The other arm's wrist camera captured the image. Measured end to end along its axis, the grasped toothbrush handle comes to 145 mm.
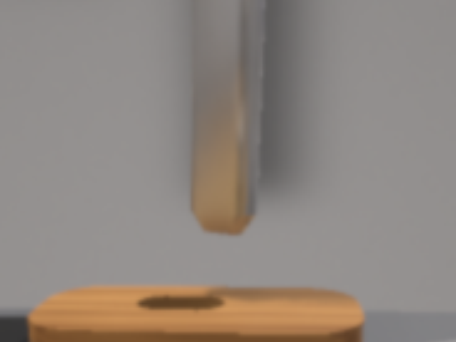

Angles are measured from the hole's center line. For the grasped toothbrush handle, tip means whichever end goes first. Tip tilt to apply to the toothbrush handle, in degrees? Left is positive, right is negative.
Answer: -2°
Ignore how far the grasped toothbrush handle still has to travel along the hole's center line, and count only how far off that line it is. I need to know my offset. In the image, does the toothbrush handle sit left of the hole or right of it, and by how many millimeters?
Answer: Right of it, 8.5 mm
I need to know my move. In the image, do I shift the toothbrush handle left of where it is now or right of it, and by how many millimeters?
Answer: Left of it, 8.5 mm
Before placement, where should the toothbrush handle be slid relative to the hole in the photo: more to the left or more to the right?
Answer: It should be slid more to the left.
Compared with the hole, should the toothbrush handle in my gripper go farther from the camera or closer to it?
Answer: It should go closer to the camera.
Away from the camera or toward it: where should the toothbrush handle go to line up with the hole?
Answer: Toward it
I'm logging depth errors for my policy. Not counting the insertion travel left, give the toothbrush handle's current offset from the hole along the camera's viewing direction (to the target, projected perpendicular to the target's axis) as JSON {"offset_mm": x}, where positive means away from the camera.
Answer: {"offset_mm": 4.4}
